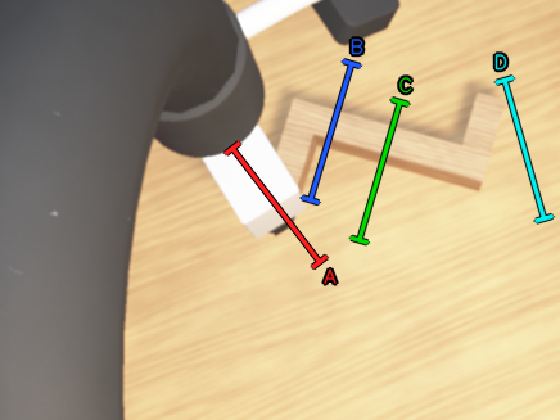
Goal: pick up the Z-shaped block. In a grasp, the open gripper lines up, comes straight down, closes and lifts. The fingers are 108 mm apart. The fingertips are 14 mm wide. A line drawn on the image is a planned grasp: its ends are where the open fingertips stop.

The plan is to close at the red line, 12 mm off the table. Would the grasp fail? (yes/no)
yes
